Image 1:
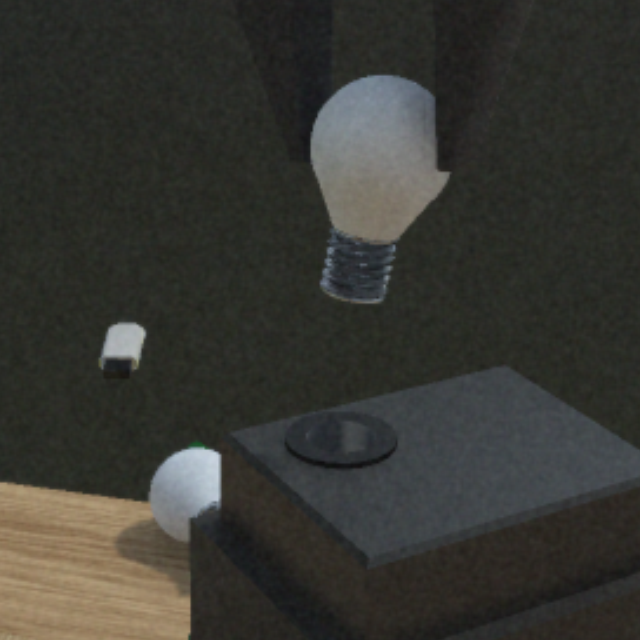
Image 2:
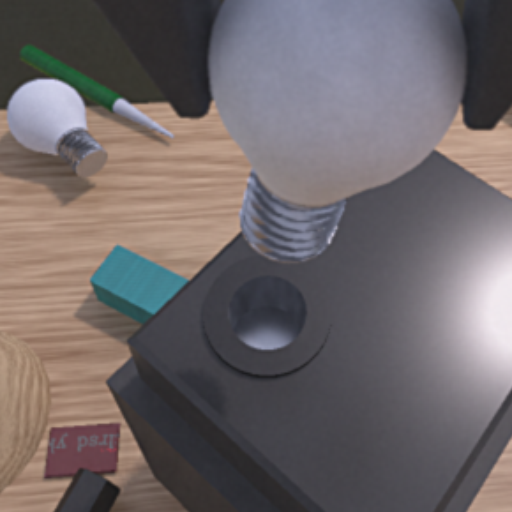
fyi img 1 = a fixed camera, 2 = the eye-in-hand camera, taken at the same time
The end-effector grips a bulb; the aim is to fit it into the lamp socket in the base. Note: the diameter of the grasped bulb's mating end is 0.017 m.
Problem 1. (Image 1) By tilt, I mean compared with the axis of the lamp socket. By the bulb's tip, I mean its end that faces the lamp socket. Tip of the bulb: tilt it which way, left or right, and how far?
10° to the right

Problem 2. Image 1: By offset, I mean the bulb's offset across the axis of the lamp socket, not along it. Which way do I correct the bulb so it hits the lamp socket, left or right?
left

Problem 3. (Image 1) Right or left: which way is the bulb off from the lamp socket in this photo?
It's off to the right.

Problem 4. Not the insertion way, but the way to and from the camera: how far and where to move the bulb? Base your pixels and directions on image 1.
2.5 mm farther from the camera

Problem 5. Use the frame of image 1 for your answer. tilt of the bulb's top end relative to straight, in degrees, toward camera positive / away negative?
-2°

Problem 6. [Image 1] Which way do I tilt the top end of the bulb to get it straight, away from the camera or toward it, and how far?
Toward the camera, 2 degrees

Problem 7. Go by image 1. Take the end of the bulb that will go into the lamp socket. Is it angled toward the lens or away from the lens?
Toward the lens
